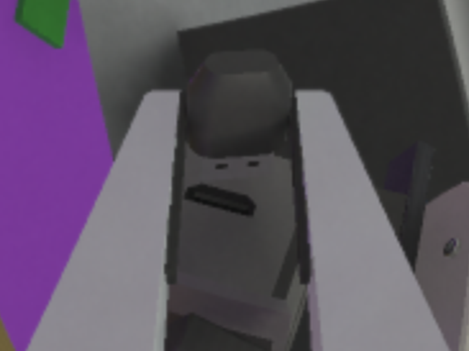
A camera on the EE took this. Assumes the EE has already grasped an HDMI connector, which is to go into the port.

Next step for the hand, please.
Tilt the HDMI connector's rear end 4° towards the camera, pivoting on its tip. Roll it 26° clockwise, as seen from its rear end. Shift the HDMI connector 2.7 mm left and 2.6 mm towards the camera. Then push it straight in.
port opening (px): [220, 198]
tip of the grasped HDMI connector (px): [235, 171]
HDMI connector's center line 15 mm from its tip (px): [238, 118]
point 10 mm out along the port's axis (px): [221, 169]
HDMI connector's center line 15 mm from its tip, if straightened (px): [236, 122]
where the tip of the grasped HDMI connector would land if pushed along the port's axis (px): [234, 189]
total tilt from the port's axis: 4°
